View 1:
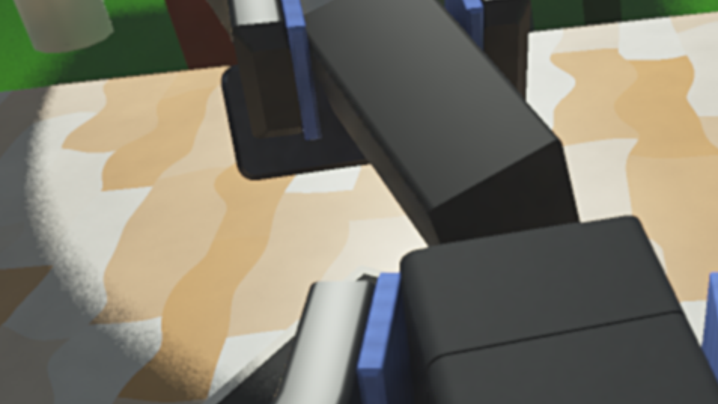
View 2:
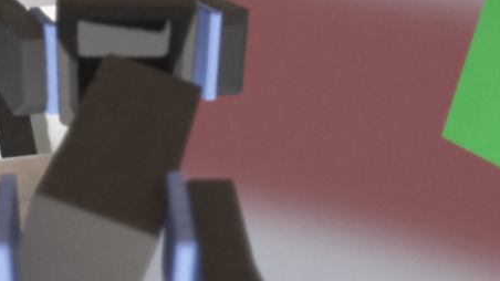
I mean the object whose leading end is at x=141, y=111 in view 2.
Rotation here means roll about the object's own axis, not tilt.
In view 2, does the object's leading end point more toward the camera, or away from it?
Away
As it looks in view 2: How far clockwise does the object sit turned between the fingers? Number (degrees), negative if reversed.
15
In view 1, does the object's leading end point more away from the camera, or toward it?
Toward
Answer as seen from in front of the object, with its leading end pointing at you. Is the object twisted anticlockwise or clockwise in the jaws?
Anticlockwise
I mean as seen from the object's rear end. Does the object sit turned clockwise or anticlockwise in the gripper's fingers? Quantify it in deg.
15 deg clockwise
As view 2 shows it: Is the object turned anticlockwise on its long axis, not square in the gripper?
No
